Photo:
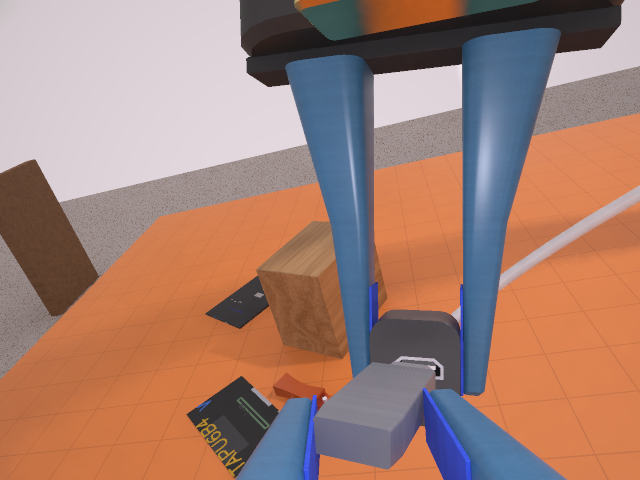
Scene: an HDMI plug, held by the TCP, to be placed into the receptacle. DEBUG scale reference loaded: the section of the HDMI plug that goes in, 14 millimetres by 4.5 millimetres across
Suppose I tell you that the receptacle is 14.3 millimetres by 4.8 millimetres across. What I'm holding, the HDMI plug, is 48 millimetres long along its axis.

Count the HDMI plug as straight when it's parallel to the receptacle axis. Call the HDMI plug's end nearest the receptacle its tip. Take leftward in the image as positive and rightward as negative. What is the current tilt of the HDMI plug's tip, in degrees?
-7.9°
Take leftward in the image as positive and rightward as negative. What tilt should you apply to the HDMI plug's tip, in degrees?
7.9°
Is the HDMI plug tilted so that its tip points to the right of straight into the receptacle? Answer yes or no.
yes
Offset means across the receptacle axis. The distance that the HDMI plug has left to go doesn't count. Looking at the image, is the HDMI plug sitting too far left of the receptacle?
Yes
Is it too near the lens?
Yes
